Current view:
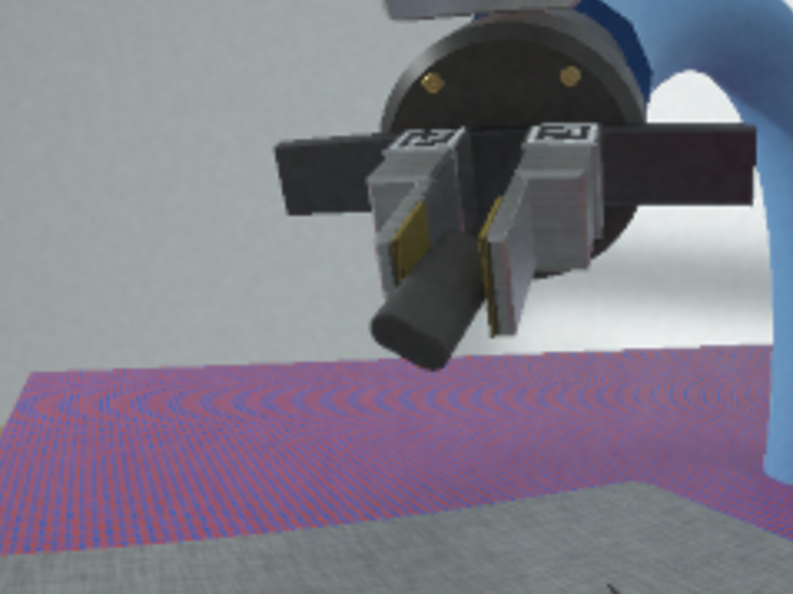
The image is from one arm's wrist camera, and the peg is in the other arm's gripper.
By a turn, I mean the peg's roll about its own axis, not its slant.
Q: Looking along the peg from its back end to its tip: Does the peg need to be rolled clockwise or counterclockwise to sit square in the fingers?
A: clockwise

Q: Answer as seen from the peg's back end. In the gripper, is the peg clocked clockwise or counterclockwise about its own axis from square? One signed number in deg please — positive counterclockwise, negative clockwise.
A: 29

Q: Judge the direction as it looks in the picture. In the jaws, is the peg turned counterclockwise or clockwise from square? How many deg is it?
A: 29° clockwise
